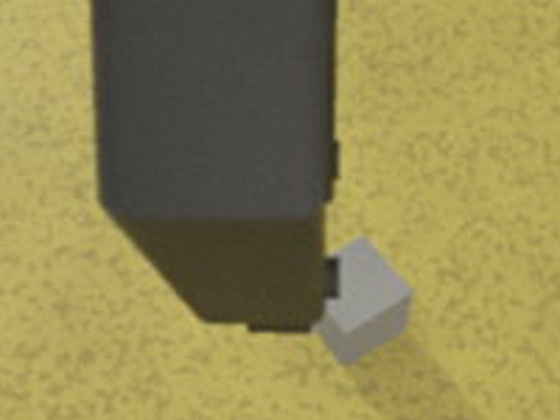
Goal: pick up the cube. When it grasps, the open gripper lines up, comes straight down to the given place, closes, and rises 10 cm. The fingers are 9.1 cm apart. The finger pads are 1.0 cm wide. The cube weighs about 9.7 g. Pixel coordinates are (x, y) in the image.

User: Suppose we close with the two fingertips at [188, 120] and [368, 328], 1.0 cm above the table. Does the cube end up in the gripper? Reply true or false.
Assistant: false
